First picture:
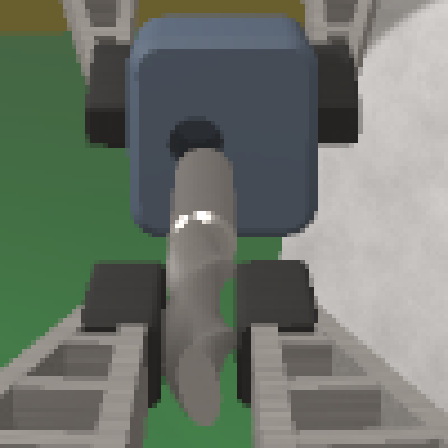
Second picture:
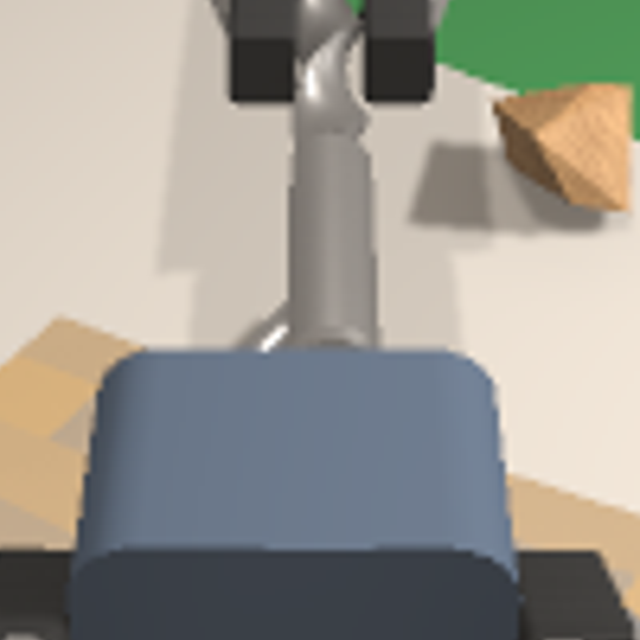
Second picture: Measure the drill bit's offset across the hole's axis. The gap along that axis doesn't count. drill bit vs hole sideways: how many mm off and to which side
1.6 mm, left

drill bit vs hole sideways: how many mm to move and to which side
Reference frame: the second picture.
1.6 mm, right

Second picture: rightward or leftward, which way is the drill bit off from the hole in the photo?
leftward
